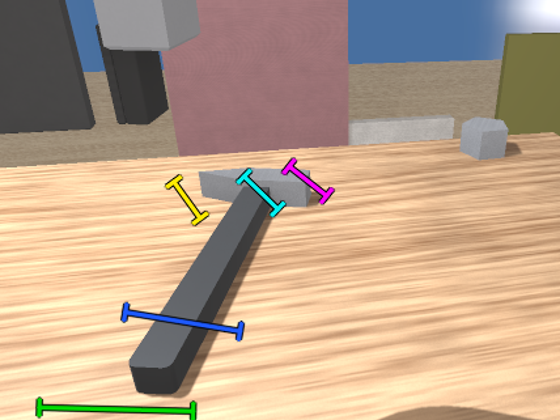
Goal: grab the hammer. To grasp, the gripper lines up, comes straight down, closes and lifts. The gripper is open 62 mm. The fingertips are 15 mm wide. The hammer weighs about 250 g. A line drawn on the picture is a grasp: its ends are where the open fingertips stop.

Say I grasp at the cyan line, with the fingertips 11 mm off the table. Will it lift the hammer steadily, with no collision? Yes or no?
Yes
